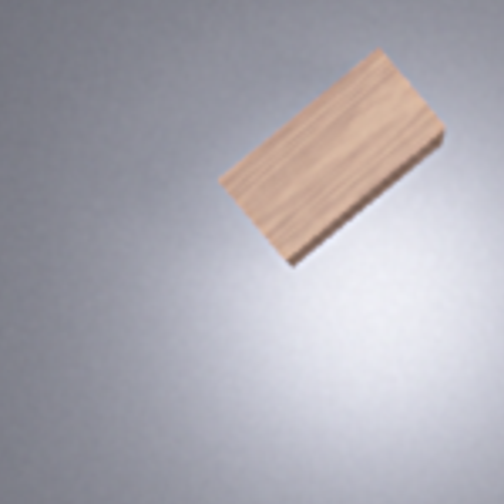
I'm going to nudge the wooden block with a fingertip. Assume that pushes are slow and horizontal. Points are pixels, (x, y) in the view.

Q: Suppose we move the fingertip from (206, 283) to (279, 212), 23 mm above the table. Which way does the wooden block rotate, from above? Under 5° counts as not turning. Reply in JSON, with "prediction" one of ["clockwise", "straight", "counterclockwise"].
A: {"prediction": "straight"}
